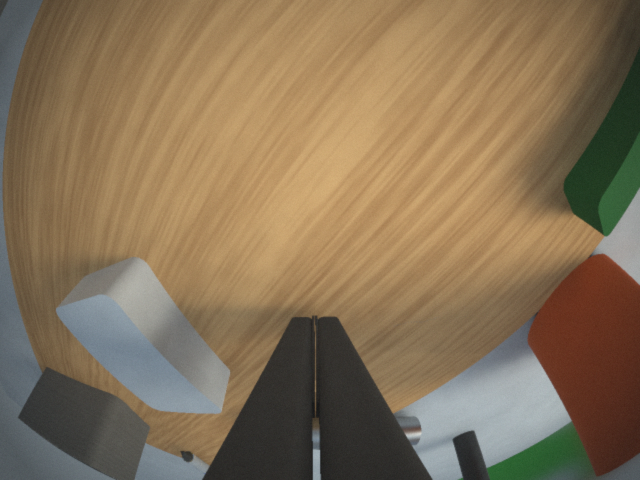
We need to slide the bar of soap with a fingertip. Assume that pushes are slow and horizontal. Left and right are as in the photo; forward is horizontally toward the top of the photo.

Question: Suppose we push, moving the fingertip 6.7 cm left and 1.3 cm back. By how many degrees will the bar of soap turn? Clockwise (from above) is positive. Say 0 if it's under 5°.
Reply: 0

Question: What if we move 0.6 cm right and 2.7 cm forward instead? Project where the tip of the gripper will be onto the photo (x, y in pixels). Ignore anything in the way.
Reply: [333, 264]
